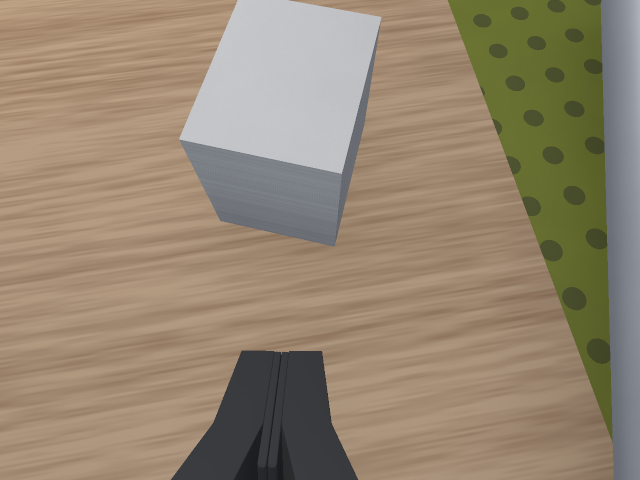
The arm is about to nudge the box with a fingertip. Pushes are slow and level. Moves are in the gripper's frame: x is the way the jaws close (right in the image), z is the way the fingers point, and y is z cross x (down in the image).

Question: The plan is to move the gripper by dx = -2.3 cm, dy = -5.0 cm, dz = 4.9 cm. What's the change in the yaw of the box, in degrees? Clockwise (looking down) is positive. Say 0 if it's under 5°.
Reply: 16

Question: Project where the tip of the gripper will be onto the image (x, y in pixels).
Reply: (222, 164)

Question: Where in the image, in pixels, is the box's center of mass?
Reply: (292, 130)

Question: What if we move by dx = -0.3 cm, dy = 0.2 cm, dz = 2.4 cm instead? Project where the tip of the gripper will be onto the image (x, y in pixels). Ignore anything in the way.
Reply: (279, 337)

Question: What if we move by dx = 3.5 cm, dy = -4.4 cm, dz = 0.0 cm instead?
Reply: (422, 235)

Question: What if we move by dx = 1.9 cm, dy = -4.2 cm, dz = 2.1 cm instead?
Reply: (350, 215)

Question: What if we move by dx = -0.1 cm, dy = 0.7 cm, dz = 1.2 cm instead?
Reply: (282, 373)

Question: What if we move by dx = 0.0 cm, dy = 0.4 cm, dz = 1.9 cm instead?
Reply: (287, 350)

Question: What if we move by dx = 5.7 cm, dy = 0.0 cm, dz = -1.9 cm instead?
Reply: (513, 436)
